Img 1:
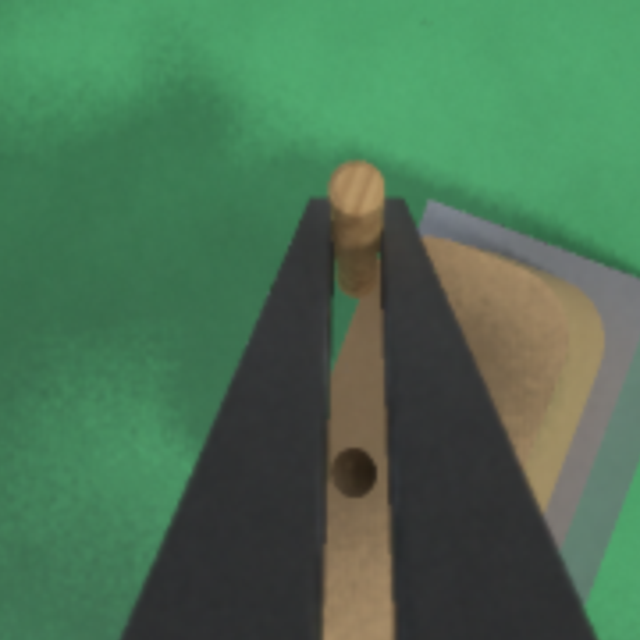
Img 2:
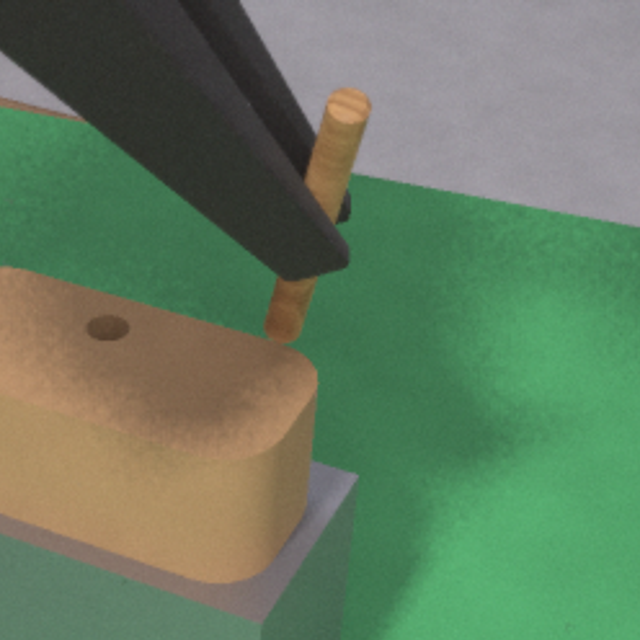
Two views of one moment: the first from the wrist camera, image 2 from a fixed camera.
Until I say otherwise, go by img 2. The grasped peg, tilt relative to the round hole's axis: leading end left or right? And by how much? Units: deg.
left, 6 degrees

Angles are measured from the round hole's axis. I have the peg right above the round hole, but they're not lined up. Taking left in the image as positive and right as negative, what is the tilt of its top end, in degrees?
-6°

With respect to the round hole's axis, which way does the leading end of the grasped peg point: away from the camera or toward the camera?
away

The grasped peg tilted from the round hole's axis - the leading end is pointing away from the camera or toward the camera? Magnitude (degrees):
away, 21 degrees

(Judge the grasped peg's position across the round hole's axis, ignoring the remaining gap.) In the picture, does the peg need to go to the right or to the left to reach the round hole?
It needs to go to the left.

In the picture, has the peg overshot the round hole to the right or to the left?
It has overshot to the right.

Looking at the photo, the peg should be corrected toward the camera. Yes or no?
No

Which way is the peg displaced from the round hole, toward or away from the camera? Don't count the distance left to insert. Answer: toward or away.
toward

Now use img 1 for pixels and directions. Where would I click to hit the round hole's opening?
x=354, y=472

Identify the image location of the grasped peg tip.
x=357, y=278

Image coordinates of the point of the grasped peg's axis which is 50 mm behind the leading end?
x=356, y=208

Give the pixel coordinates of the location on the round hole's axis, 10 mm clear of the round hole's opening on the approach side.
x=330, y=477

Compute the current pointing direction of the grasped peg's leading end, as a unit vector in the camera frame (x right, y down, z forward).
[0.03, 0.27, 0.96]

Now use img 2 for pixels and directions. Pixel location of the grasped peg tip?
x=281, y=329

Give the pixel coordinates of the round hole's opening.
x=107, y=328

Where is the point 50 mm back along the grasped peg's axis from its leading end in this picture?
x=335, y=151

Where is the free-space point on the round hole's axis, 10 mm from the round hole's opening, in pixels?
x=107, y=281

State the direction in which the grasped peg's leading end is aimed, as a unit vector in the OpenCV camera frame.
[-0.02, 0.41, 0.91]

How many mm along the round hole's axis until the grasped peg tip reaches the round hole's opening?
2.1 mm

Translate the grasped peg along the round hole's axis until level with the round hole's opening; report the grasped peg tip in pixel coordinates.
x=280, y=339

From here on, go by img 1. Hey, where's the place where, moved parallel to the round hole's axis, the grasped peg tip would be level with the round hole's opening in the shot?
x=361, y=279

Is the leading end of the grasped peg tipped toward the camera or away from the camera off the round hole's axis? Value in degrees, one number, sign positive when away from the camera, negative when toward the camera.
21

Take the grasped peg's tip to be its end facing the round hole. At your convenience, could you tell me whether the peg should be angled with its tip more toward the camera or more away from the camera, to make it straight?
Toward
